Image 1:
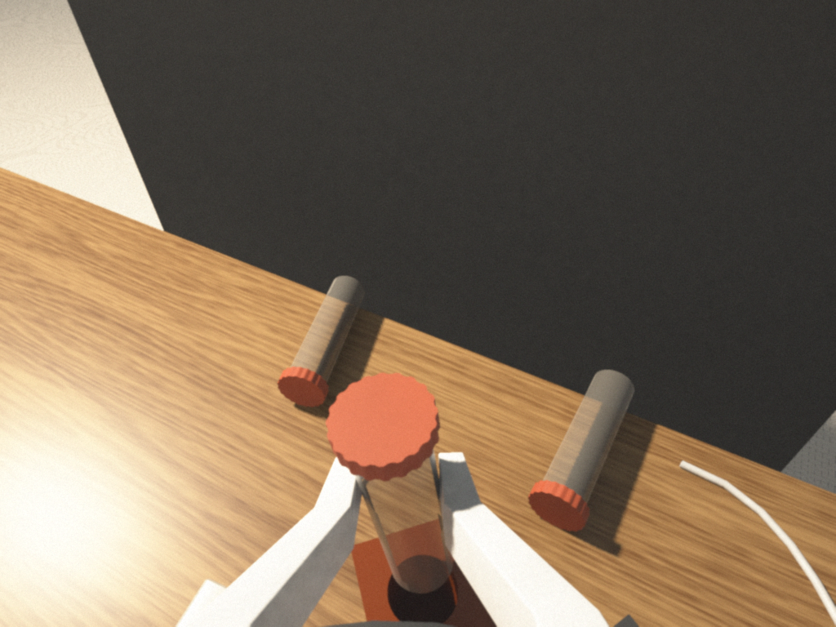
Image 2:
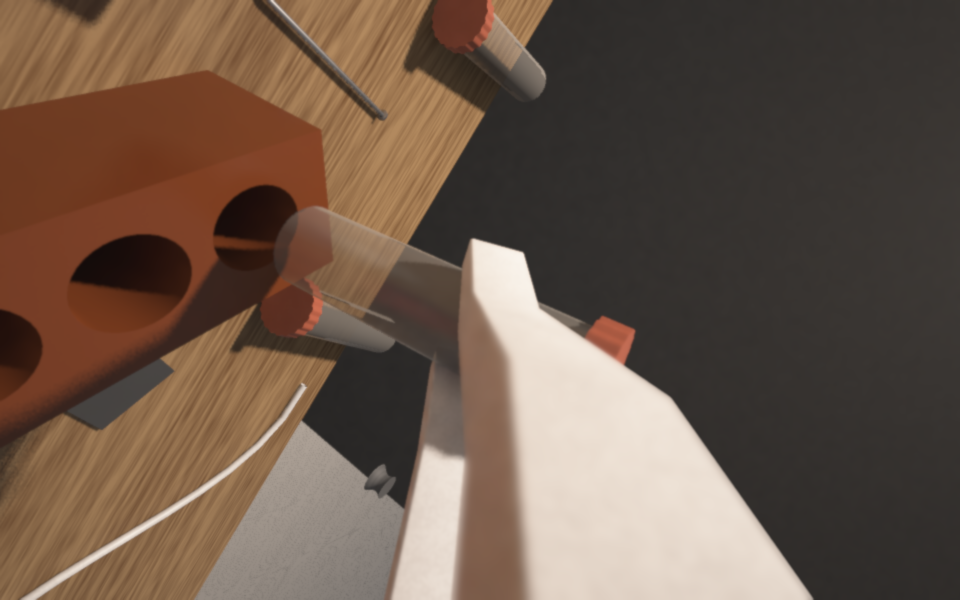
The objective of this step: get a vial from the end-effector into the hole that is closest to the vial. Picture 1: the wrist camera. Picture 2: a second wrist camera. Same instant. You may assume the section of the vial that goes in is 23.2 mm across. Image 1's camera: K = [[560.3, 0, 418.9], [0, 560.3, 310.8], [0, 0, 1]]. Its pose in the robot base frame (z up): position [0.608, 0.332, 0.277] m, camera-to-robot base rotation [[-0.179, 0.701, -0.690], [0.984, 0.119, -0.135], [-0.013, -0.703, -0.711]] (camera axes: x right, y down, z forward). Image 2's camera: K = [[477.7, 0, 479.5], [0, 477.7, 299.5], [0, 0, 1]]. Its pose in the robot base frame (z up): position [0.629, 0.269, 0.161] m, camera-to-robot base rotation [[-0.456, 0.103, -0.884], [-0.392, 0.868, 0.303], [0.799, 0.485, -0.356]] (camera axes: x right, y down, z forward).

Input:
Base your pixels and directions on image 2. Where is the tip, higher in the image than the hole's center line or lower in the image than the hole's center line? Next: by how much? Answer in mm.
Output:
3.8 mm higher
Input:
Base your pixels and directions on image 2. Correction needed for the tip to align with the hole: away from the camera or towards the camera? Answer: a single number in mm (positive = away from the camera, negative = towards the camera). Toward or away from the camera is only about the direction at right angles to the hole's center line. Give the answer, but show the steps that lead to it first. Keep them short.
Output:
Image 2: tip at (306, 244), hole at (258, 229)
Image 1: tip at (422, 561), hole at (422, 590)
Let g be the gap along the axis, d the offset away from image 2's camera, and s the offset downward in image 2
s ≈ -3.8 mm
In image 2 it looks 12.1 mm out along the axis: 0.7 g + 0.72 d + 0.01 s = 12.1
In image 1 it looks 0.1 mm across the axis (right is positive): 0.61 d + 0.79 s = 0.1
Solving: g = 12.1 mm, d = 5.1 mm
Final answer: -5.1
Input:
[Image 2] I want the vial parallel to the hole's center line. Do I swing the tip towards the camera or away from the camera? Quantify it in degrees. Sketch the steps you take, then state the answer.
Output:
Tip at (306, 244)
30 mm back along its center line: (387, 284)
If it were straight, that would be at (383, 296)
The difference has a component of 2.6 px towards the camera
At about 2.01 px/mm, that's 2.6 / 2.01 = 1.3 mm
Its back end leans asin(1.3 / 30) = 2° that way, so its tip points away from the camera
Final answer: 2° towards
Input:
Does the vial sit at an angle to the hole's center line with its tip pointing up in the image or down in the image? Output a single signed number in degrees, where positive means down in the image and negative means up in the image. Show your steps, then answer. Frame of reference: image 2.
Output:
Tip at (306, 244)
30 mm back along its center line: (387, 284)
If it were straight, that would be at (383, 296)
The difference has a component of 11.6 px up in the image
At about 3.86 px/mm, that's 11.6 / 3.86 = 3.0 mm
Its back end leans asin(3.0 / 30) = 6° that way, so its tip points down in the image
Final answer: 6
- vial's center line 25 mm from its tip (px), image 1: (413, 530)
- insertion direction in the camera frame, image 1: [0.01, 0.70, 0.71]
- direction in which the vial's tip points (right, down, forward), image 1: [0.12, 0.72, 0.69]
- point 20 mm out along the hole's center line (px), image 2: (306, 261)
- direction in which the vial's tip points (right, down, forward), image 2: [-0.84, -0.39, 0.38]
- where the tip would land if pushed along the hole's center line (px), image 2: (277, 226)
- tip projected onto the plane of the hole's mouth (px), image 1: (422, 573)
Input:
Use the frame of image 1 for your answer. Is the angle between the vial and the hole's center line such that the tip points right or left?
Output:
right
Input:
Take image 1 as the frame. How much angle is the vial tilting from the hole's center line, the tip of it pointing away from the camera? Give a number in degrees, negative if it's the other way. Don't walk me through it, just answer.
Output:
-2
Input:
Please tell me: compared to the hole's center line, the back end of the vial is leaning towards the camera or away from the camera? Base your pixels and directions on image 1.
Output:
away
